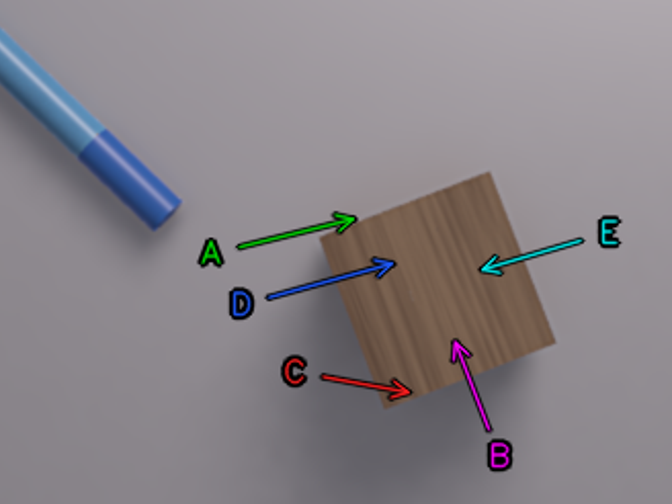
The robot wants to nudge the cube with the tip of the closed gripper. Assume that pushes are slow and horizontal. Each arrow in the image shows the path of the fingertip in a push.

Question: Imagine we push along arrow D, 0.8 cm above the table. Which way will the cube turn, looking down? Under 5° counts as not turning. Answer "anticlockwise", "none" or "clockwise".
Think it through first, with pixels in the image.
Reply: The push goes from (268, 297) to (392, 263).
In the image, it goes mostly right.
The center of mass is at (435, 285). Projected to the push's height, it's at (434, 281).
The push's line passes above the center of mass.
Pushing right, above the center of mass, turns it clockwise.
Answer: clockwise
